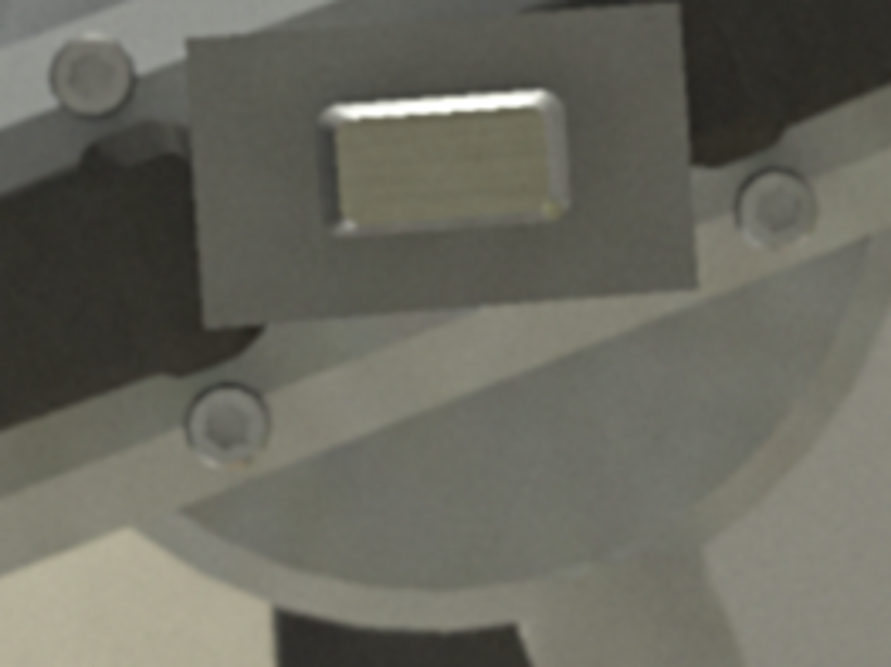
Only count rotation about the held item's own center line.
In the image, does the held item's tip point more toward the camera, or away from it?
Toward
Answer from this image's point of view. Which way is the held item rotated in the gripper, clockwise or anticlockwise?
Clockwise
